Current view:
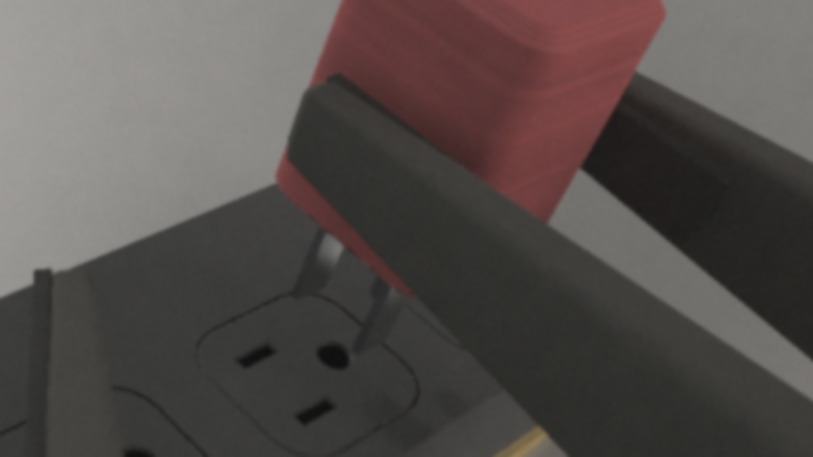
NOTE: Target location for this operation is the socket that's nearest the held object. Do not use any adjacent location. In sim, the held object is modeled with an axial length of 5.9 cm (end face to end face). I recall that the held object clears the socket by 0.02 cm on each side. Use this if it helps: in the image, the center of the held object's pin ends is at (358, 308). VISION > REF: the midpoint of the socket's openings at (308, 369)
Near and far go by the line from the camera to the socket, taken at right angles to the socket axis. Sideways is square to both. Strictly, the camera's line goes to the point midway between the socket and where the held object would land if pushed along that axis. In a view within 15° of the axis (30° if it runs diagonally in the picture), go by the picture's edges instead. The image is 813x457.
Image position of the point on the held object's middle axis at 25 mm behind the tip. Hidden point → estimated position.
(420, 178)
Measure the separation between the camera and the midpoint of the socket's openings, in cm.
19.6 cm
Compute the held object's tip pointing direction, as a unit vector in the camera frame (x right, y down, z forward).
[-0.24, 0.73, 0.65]
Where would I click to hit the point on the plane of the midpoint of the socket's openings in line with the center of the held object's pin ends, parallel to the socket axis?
(342, 345)
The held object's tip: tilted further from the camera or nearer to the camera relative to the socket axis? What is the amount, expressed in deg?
2° nearer
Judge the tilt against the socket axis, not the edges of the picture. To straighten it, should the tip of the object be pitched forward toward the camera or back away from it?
The tip should be pitched back away from the camera.
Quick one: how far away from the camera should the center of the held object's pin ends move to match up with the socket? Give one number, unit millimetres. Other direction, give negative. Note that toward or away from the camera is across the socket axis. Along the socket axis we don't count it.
-7.9
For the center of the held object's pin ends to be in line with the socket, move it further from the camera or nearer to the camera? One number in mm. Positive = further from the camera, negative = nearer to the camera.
-7.9
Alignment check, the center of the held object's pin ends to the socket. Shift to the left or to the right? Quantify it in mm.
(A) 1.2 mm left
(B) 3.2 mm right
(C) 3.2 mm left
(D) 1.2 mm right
C
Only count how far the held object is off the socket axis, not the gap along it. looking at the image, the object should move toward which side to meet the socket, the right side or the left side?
the left side
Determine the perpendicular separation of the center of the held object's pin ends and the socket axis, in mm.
8.5
